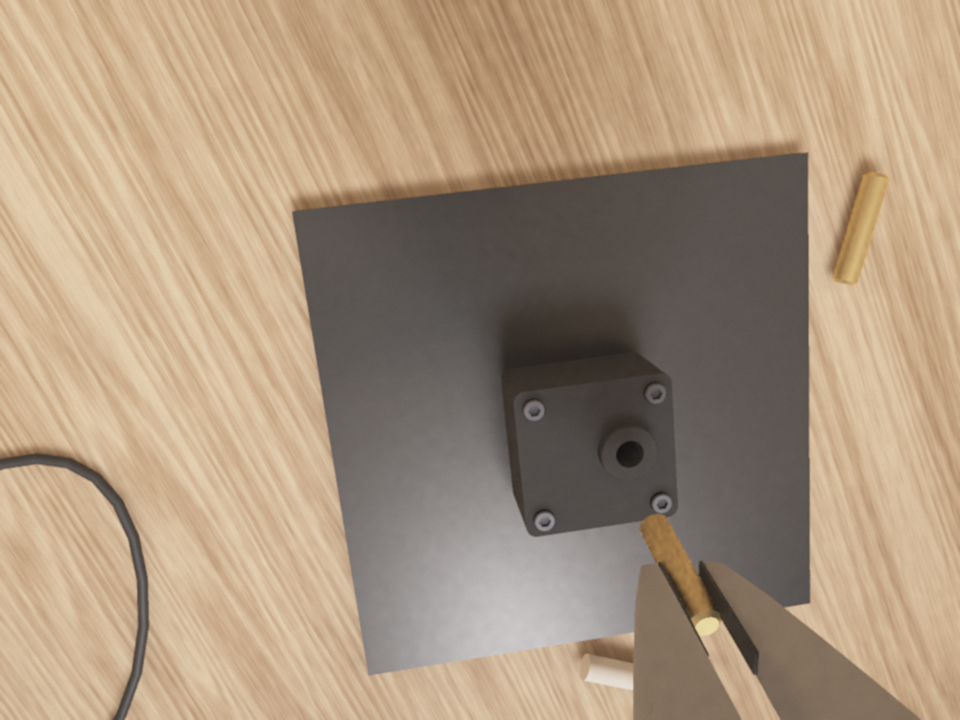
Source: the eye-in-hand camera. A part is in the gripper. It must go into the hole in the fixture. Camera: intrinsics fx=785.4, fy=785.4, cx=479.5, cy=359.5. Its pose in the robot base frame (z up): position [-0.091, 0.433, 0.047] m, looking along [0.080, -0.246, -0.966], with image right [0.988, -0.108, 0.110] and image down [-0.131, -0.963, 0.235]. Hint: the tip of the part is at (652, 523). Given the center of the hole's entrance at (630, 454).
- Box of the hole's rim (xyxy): [615, 440, 644, 467]
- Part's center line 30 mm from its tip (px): (696, 607)
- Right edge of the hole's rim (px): (644, 453)
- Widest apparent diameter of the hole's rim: 29 px
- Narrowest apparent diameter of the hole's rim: 26 px
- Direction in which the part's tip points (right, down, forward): [-0.16, -0.48, 0.86]
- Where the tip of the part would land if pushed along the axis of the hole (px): (628, 490)
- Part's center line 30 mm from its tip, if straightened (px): (694, 579)
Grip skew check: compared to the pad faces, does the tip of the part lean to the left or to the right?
Left
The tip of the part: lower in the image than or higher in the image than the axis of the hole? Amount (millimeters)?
Lower, 11 mm
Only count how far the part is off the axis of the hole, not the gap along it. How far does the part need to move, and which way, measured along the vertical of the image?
11 mm toward the top
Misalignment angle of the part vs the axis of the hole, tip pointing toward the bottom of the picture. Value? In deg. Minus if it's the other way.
-15
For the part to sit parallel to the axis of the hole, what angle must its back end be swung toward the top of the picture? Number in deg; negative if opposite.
15
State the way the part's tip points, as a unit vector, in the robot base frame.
[-0.02, 0.27, -0.96]
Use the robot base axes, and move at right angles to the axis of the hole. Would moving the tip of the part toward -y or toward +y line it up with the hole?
+y
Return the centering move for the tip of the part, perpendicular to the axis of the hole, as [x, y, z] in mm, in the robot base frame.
[1.1, 11.3, 0.0]
